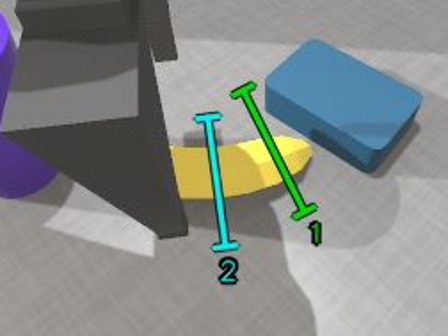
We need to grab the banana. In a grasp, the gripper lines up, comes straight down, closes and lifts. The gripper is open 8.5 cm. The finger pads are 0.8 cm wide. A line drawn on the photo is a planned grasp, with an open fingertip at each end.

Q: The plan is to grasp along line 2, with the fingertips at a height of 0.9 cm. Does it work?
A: Yes
